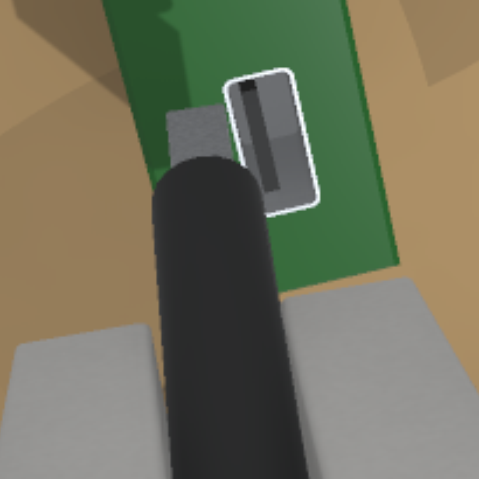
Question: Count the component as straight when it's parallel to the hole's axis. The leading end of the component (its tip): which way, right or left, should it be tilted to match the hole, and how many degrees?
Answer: Left, 2°
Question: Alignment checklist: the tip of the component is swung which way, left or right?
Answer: right
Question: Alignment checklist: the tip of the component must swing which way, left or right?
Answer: left
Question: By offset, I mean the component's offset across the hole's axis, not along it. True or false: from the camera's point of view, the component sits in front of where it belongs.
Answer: True
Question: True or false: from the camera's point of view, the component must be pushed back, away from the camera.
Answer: True
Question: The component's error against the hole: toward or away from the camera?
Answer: Toward
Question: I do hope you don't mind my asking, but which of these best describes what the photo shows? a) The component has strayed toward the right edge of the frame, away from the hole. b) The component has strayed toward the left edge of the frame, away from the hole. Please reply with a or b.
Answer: b
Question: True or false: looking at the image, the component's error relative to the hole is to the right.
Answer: False
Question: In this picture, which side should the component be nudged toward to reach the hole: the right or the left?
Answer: It should be nudged toward the right.
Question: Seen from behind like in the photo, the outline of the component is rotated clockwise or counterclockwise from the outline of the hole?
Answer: clockwise
